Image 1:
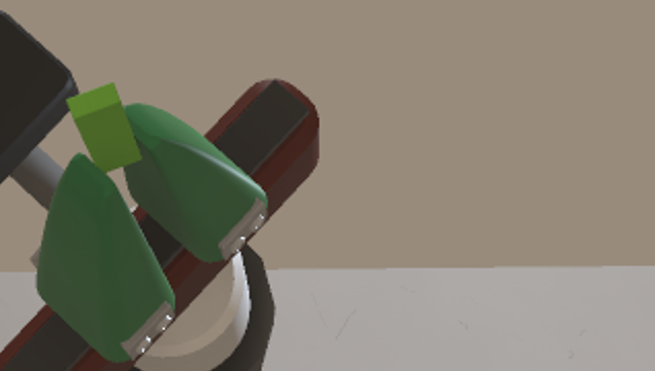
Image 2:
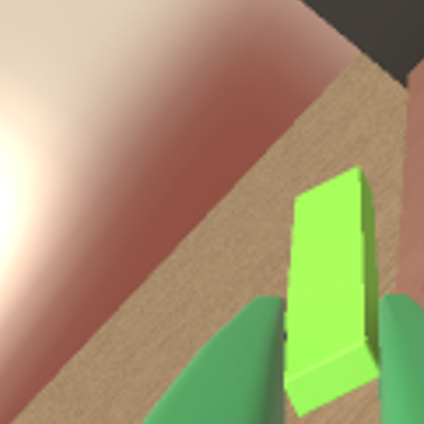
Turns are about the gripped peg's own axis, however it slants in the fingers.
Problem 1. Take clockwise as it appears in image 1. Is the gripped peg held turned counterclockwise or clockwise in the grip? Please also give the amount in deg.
Clockwise, 26.5°
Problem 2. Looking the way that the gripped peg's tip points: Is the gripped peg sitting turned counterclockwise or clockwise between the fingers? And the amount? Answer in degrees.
Counterclockwise, 26.5°
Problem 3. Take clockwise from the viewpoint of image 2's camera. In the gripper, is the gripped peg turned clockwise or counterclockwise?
Counterclockwise
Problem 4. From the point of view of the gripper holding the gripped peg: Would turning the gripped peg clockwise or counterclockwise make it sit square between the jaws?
Clockwise
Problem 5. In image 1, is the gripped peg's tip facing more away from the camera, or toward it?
Toward
